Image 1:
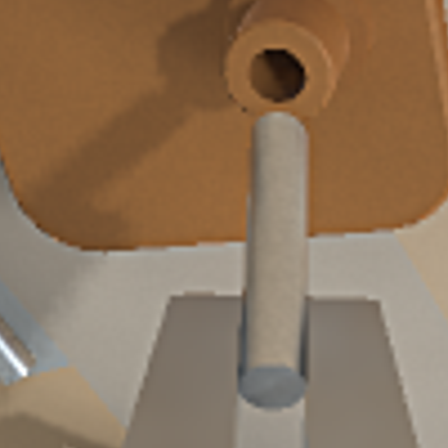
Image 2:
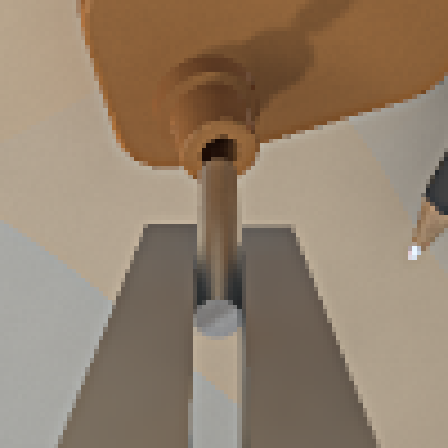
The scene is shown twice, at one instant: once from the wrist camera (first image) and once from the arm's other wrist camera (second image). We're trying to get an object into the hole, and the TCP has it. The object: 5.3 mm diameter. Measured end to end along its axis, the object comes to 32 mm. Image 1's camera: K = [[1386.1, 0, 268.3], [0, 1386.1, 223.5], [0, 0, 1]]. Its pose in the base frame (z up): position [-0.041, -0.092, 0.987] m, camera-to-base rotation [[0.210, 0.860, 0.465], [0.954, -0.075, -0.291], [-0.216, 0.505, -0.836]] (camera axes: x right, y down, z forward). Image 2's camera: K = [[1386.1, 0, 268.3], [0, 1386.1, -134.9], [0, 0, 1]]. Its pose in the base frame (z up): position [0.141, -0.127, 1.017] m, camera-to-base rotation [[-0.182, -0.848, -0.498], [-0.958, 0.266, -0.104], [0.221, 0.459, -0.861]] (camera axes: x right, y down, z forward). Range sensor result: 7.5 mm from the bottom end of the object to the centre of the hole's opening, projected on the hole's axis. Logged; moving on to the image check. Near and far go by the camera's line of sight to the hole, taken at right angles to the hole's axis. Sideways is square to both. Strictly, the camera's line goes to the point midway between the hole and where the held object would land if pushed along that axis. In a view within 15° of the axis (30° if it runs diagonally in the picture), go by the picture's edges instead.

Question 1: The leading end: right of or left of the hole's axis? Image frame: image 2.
Left

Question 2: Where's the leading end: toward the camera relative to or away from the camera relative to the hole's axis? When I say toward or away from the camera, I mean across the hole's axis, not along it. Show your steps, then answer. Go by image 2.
Image 2: leading end at (218, 175), hole at (220, 153)
Image 1: leading end at (278, 134), hole at (277, 75)
Let g be the gap along the axis, d the offset away from image 2's camera, and s the offset to the right in image 2
s ≈ -1.1 mm
In image 2 it looks 2.7 mm out along the axis: 0.65 g + 0.76 d = 2.7
In image 1 it looks 4.9 mm out along the axis: 0.46 g - 0.7 d + 0.54 s = 4.9
Solving: g = 7.5 mm, d = -2.9 mm
So: Toward

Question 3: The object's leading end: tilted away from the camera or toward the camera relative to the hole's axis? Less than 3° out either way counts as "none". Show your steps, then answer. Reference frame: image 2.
Leading end at (218, 175)
30 mm back along its center line: (217, 309)
If it were straight, that would be at (267, 343)
The difference has a component of 40.9 px toward the camera
At about 6.13 px/mm, that's 40.9 / 6.13 = 6.7 mm
Its rear end leans asin(6.7 / 30) = 13° that way, so its leading end points away from the camera
So: Away

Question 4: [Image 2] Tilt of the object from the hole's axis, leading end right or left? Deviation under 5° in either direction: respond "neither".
Right
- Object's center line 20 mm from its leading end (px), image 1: (274, 281)
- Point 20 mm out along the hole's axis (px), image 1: (228, 171)
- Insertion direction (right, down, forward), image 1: [0.22, -0.51, 0.84]
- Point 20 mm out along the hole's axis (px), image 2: (250, 253)
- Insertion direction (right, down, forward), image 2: [-0.22, -0.46, 0.86]
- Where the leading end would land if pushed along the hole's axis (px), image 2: (208, 140)
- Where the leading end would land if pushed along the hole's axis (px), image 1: (294, 100)

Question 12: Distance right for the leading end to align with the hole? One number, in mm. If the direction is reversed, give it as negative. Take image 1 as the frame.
-2.6

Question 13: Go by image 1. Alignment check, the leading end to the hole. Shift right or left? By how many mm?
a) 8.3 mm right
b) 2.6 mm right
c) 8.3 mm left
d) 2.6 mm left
d
